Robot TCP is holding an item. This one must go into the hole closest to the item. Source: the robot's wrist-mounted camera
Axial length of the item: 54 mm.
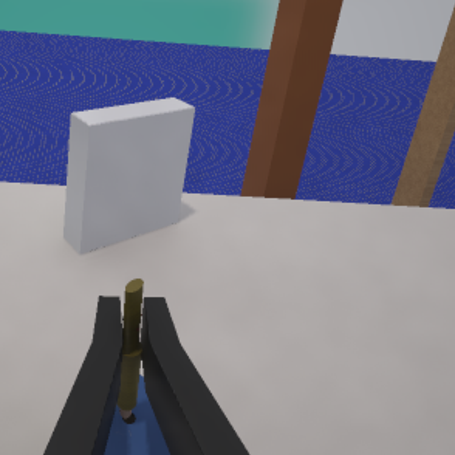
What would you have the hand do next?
Swing the item's rear end 3° to the right, pivoting on its tip. Move the item 1.3 mm to the right. Then guide it straight in.
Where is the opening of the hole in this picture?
(128, 417)
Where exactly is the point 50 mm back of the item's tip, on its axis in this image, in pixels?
(133, 295)
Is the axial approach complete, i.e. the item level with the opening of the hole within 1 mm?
Yes
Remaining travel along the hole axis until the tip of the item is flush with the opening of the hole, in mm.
0.2 mm
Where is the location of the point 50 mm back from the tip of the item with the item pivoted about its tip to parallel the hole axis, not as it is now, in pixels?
(140, 296)
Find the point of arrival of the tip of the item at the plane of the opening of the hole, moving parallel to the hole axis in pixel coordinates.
(125, 415)
